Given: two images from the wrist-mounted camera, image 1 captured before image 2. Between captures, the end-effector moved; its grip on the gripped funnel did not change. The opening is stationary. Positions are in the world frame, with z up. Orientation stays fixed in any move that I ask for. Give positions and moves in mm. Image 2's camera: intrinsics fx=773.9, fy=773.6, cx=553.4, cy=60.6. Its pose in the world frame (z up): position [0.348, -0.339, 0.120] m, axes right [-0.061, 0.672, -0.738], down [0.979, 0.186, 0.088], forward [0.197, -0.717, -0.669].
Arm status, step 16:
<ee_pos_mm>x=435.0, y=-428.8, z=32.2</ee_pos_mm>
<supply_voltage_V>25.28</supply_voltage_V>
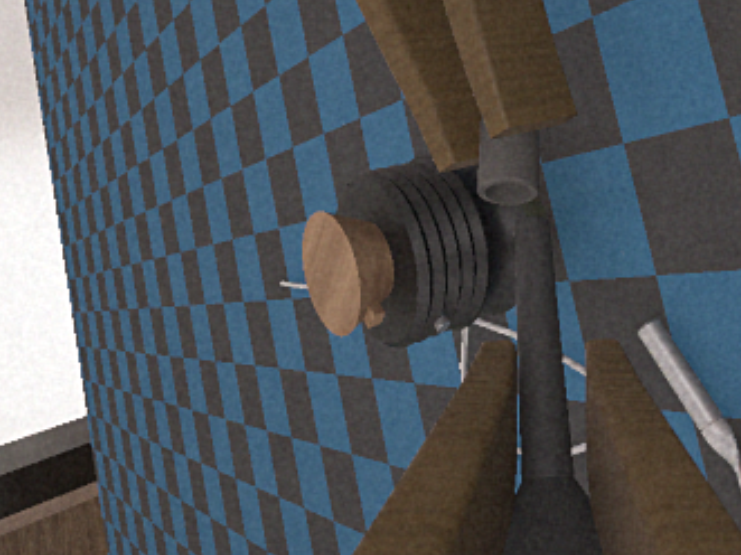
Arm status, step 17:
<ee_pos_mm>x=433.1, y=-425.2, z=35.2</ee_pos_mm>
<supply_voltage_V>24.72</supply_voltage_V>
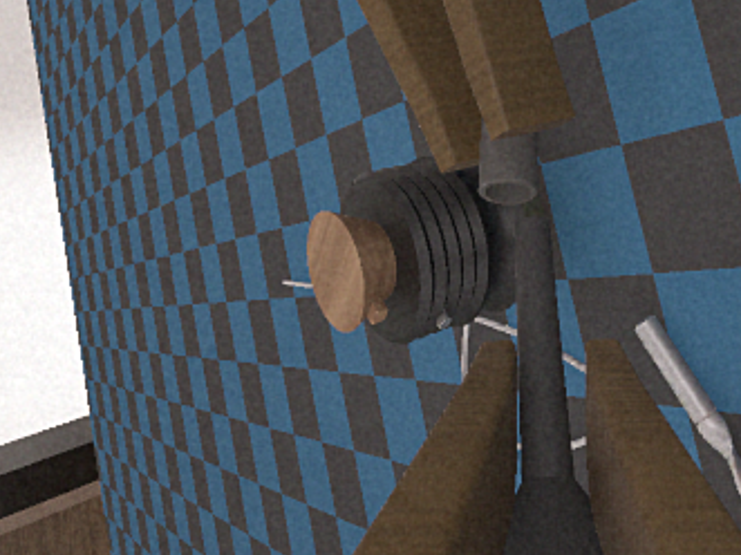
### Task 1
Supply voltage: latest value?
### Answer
24.72 V
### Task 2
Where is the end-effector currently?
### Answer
x=433.1, y=-425.2, z=35.2
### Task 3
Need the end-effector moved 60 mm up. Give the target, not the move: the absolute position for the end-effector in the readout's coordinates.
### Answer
x=433.1, y=-425.2, z=95.2
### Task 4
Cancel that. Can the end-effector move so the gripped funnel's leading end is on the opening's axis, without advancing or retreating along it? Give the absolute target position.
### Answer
x=440.0, y=-433.1, z=34.6
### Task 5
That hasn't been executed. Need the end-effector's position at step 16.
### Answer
x=435.0, y=-428.8, z=32.2
